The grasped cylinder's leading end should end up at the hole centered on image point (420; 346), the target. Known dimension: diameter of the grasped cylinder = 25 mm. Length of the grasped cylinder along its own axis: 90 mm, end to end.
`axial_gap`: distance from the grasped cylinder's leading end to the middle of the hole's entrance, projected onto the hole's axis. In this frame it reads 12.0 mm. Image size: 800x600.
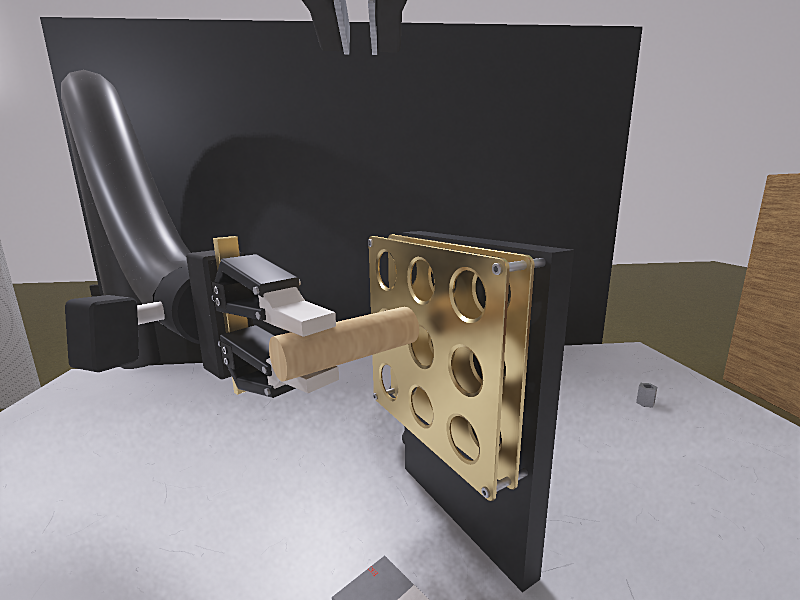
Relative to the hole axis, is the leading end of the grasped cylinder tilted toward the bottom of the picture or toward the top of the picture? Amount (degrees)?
2.5° up
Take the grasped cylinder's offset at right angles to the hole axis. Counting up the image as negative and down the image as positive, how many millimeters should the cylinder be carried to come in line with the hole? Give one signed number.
+16 mm
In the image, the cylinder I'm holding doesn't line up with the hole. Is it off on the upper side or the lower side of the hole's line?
upper
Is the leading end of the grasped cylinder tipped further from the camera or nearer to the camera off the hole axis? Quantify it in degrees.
6.0° further
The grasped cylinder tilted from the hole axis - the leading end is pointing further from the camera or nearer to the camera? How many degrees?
6.0° further
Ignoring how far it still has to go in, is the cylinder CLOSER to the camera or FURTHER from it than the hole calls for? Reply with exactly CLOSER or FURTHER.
CLOSER
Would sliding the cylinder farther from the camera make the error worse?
No
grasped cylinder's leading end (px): [407, 324]
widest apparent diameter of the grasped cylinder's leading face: 37 px
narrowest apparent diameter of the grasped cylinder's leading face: 22 px
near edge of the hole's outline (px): [431, 344]
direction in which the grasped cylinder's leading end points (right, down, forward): [0.79, -0.17, 0.59]
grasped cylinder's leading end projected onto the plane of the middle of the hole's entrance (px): [421, 321]
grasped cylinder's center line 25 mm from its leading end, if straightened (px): [374, 331]
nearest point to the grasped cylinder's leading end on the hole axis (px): [405, 350]
